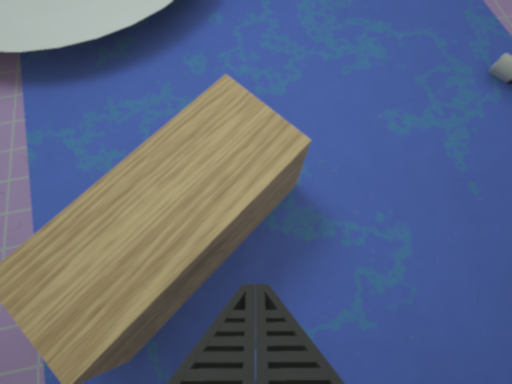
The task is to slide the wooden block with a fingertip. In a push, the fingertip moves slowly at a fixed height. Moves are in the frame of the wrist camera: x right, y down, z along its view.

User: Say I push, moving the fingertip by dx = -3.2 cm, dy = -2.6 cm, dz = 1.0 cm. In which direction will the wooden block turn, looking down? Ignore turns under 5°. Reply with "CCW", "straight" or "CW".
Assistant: straight

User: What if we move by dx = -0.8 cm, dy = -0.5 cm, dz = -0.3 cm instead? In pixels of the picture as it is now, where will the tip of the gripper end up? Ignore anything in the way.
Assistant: [234, 286]

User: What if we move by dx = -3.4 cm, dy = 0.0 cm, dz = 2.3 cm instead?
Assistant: [180, 279]

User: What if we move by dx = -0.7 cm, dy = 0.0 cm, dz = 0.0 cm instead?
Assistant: [236, 296]

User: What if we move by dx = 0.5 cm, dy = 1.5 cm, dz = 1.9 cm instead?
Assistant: [265, 316]
